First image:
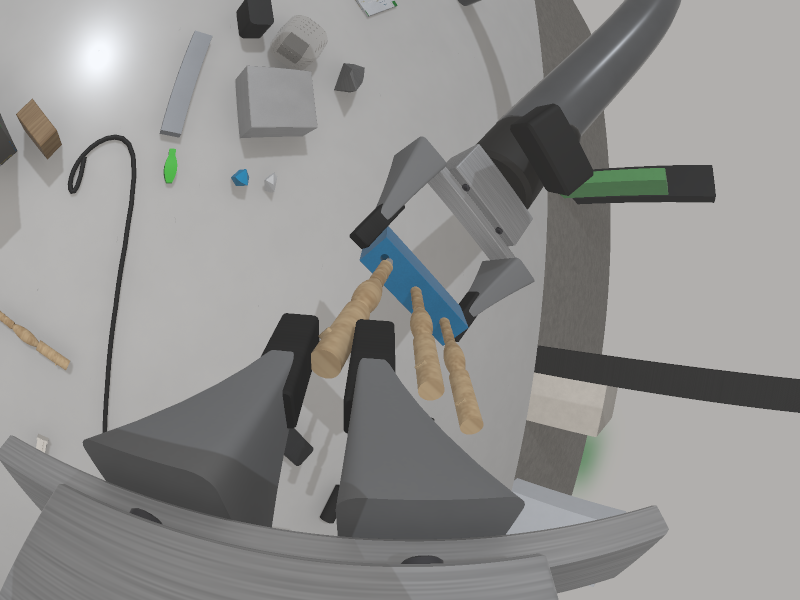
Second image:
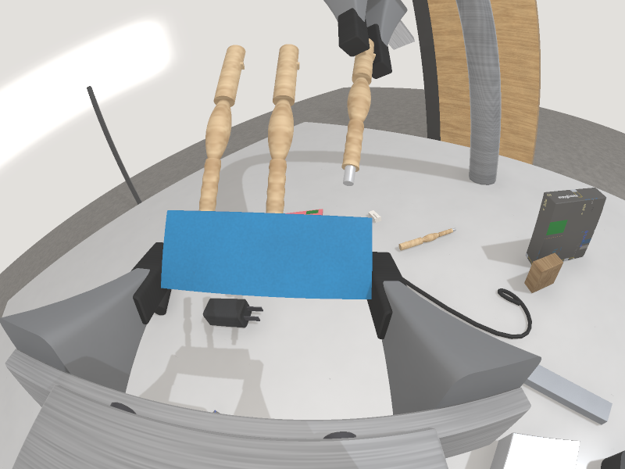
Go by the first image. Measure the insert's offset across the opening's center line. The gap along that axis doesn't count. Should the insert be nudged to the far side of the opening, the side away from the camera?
Yes
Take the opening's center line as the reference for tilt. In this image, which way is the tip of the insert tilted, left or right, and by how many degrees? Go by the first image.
Right, 11 degrees
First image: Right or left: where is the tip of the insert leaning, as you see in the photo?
right
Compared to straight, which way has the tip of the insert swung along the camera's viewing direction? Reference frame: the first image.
Away from the camera
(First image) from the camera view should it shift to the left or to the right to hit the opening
to the left
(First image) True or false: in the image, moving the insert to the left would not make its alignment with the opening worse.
True
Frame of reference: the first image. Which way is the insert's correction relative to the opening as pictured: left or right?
Left
